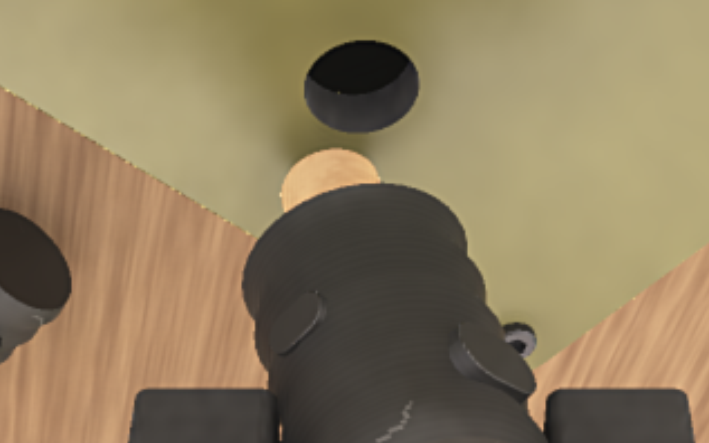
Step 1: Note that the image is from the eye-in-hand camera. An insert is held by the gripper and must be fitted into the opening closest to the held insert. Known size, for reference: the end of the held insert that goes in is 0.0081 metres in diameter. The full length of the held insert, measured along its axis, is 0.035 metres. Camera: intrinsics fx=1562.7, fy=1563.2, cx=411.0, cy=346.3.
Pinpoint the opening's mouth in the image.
[361, 87]
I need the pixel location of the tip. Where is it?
[329, 186]
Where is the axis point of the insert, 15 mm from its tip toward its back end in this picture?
[369, 314]
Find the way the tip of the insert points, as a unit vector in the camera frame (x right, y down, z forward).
[-0.24, -0.71, 0.66]
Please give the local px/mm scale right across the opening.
12.6
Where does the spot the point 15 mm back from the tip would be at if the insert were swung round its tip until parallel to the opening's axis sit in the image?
[344, 318]
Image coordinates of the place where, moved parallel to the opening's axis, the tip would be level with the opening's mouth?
[326, 164]
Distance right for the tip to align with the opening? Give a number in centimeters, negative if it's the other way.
+0.36
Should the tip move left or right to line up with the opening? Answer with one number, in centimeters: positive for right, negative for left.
+0.36
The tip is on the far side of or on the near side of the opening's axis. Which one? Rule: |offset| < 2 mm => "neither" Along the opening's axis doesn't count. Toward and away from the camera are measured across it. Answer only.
far side
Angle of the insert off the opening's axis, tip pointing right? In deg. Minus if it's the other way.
-7
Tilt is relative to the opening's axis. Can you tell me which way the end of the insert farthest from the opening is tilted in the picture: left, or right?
Right
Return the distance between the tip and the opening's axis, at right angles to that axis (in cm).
0.82
